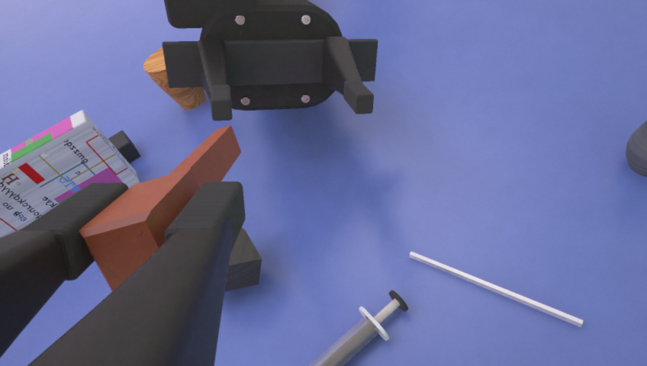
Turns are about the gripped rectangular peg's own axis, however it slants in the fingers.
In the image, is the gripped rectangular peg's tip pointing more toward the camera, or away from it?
Away

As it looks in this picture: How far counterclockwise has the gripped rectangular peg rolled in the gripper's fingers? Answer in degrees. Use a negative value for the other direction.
15.6
